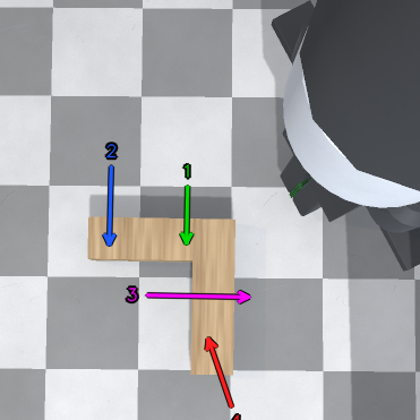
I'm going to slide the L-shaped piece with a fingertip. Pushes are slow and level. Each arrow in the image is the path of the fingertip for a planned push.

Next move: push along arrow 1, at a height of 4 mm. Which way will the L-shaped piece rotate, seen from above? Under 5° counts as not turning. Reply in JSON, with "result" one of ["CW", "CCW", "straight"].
{"result": "straight"}
